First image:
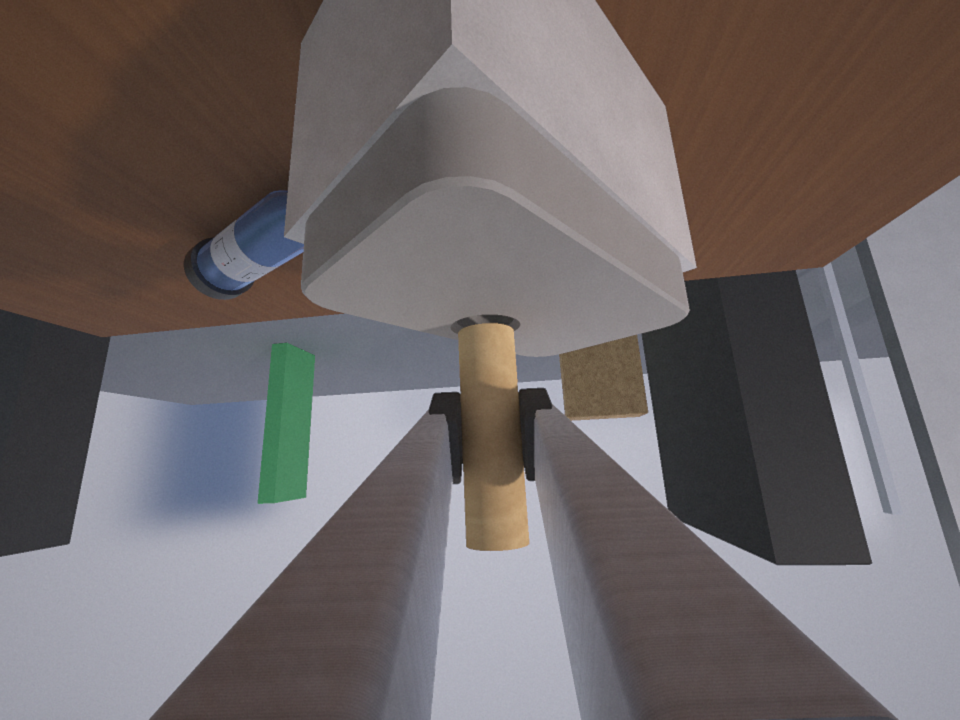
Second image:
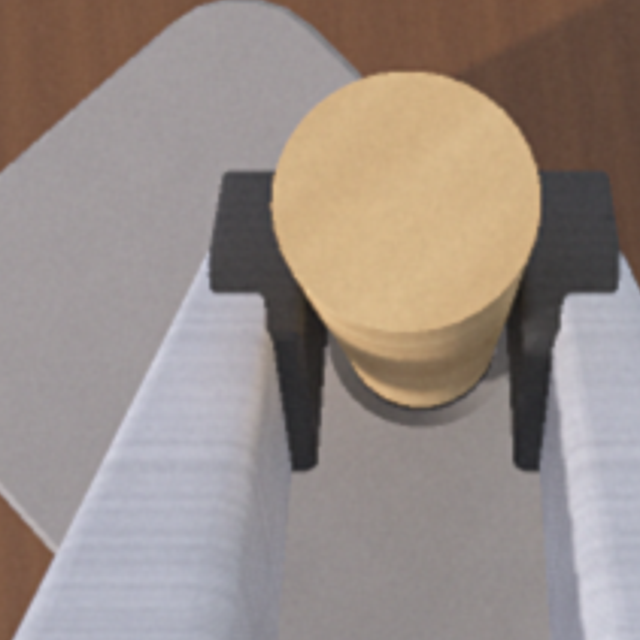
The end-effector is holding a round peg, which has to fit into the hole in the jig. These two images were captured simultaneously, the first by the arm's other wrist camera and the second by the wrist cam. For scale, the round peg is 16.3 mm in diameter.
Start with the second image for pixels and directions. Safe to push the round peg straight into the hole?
Yes. It's lined up and straight, so guide it straight in.
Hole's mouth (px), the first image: (485, 326)
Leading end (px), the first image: (485, 332)
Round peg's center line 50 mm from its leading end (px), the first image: (496, 514)
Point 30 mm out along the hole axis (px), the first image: (490, 429)
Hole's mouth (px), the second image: (421, 333)
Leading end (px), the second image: (421, 331)
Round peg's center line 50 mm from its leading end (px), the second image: (409, 226)
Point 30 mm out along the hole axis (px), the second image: (418, 282)
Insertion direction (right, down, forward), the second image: [0.00, 0.15, 0.99]
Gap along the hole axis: 0.002 m
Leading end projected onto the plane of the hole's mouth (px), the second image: (421, 333)
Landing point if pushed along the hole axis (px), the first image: (485, 327)
